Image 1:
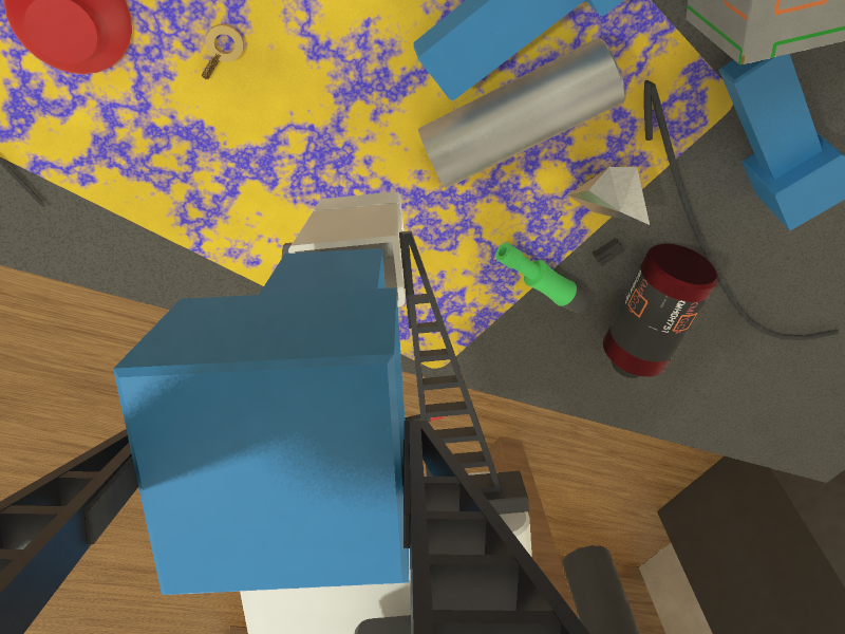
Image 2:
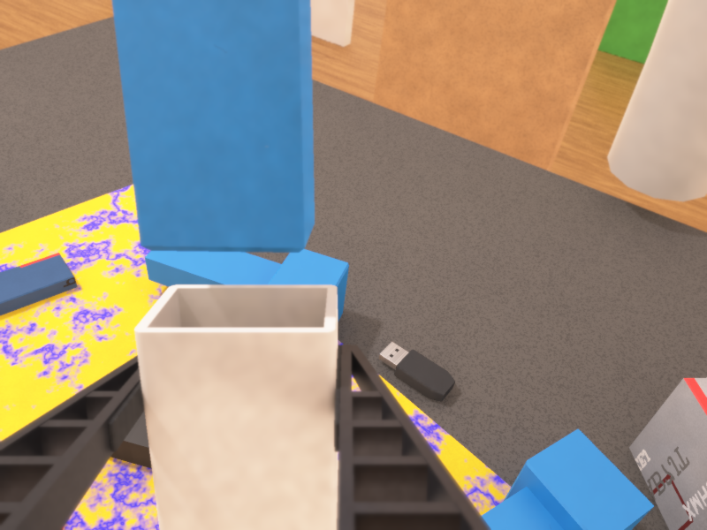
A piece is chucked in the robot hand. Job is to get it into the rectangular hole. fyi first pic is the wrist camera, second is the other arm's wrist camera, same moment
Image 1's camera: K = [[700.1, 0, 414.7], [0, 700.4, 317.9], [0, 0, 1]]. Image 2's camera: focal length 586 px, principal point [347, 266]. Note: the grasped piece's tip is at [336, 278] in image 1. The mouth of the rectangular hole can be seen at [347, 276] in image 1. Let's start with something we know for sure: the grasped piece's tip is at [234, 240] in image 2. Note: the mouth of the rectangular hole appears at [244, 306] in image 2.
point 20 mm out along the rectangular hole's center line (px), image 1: [342, 296]
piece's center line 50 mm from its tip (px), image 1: [316, 341]
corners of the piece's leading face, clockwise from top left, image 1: [290, 256], [378, 251], [382, 299], [295, 303]
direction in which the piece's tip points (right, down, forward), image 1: [-0.01, -0.34, 0.94]
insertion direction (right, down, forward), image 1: [-0.01, -0.34, 0.94]
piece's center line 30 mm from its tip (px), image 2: [223, 66]
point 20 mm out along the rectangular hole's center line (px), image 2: [238, 199]
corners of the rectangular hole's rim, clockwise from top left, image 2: [177, 288], [327, 288], [324, 327], [146, 327]
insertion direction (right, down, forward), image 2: [0.00, 0.95, 0.32]
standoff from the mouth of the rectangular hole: 11.7 mm
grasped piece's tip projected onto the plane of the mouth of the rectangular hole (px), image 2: [237, 299]
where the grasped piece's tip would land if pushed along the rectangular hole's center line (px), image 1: [340, 267]

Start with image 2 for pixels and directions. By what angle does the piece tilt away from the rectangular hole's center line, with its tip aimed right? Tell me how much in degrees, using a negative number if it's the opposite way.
0

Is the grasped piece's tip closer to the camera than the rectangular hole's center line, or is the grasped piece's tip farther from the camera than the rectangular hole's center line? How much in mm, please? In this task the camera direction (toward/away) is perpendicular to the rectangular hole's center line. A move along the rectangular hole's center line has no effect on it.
farther, 3.5 mm

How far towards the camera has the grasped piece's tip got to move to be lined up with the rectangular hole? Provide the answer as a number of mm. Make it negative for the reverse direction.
+3.5

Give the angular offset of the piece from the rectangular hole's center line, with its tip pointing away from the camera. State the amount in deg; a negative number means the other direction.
0

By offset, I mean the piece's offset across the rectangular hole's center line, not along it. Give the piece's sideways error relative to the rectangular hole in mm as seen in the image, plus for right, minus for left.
-1.2 mm

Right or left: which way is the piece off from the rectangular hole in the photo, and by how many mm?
Left, 1.2 mm

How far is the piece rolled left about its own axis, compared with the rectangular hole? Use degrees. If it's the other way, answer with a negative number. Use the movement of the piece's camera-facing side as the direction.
+3

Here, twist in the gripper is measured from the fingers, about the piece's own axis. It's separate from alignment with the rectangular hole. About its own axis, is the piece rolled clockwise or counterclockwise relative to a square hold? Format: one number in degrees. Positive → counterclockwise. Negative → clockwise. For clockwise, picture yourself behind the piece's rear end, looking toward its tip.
+4

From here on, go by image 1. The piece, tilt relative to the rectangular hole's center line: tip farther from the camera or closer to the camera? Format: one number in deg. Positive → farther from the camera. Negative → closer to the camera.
0

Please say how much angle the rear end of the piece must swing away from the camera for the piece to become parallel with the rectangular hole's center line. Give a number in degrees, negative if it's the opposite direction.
0
